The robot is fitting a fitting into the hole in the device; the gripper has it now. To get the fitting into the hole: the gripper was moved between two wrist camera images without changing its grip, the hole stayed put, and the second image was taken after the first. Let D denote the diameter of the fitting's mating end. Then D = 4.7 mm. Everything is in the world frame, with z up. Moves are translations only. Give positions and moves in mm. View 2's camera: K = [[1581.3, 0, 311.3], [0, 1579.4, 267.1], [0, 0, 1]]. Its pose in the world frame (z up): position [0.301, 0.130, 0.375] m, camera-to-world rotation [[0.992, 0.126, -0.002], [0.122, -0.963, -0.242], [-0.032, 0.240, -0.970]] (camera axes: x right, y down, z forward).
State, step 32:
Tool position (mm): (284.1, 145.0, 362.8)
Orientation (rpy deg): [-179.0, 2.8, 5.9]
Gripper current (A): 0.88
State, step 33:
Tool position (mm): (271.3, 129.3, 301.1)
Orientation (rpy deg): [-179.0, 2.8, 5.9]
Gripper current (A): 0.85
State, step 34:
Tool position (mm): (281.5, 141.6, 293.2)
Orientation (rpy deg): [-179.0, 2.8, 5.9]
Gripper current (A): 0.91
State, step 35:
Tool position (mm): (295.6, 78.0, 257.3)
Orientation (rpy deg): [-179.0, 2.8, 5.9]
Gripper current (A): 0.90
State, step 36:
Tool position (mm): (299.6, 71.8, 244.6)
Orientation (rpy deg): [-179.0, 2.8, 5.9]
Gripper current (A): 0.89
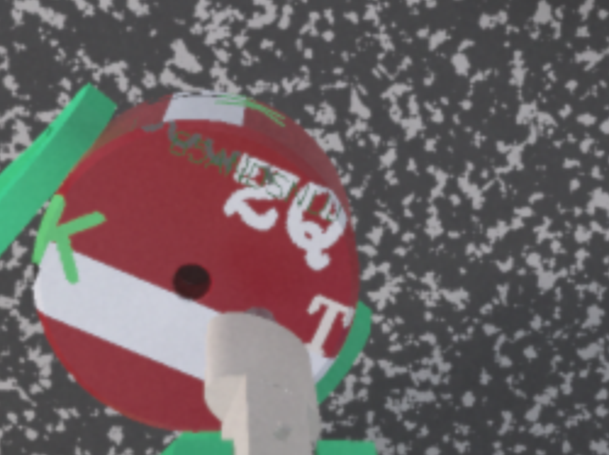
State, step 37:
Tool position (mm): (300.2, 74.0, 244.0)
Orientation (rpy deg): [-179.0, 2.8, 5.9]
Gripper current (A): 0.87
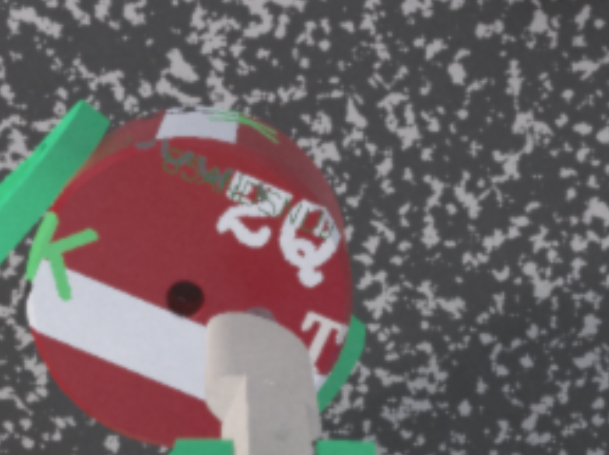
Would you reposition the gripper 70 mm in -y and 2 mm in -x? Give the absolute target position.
(298.2, 4.0, 244.0)
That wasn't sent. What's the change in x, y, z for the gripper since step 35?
(4.6, -4.0, -13.3)
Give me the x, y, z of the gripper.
(300.2, 74.0, 244.0)
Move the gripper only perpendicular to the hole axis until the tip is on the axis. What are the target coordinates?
(290.8, 73.6, 244.5)
